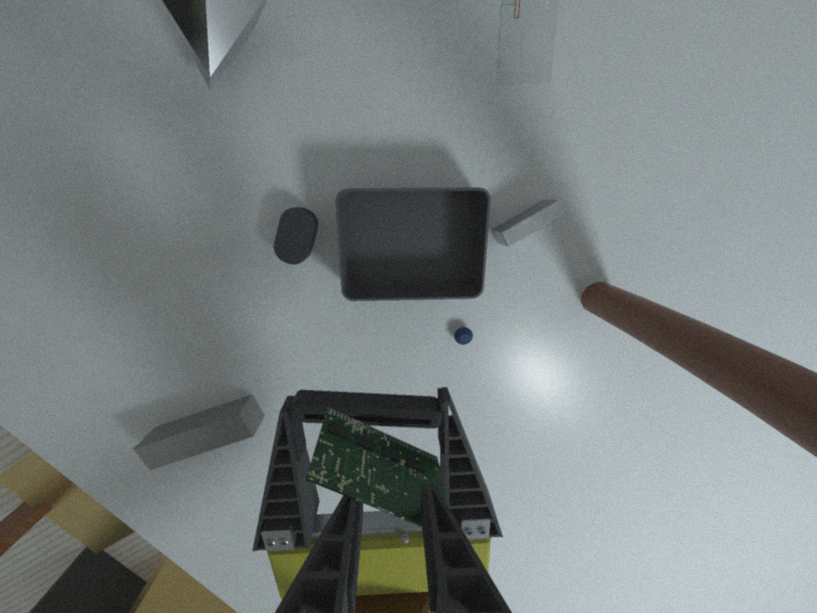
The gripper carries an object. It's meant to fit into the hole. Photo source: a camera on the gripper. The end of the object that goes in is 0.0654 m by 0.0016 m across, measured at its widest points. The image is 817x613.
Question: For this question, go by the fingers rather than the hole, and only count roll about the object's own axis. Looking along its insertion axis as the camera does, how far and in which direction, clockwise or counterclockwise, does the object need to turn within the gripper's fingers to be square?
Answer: It needs to turn 30° counterclockwise in the fingers.
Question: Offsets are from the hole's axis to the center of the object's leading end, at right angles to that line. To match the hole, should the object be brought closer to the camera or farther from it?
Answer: Closer
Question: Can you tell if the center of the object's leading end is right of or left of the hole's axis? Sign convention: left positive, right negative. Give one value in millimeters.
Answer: -8.9
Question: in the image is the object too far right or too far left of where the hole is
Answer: too far right
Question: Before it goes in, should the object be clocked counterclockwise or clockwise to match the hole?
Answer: counterclockwise
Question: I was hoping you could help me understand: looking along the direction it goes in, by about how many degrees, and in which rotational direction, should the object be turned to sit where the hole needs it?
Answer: 26° counterclockwise
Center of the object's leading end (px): [384, 433]
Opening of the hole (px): [367, 419]
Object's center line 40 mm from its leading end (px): [382, 501]
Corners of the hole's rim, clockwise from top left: [303, 413], [431, 419], [430, 424], [303, 418]
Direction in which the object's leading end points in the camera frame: [-0.03, -0.32, 0.95]
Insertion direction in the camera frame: [-0.03, -0.32, 0.95]
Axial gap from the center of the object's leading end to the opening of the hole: 3.9 mm
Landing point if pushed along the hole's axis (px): [384, 428]
